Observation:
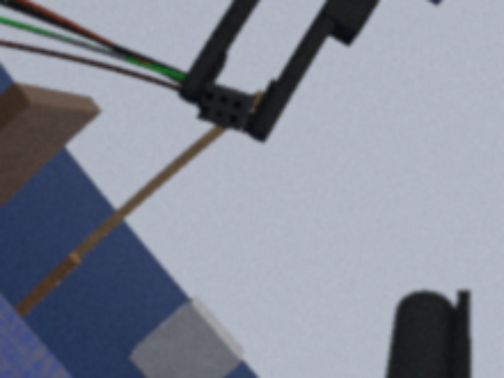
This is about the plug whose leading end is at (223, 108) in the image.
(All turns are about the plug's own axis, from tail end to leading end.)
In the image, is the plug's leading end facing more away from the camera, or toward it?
toward
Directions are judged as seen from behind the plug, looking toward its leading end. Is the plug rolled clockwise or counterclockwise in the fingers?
clockwise
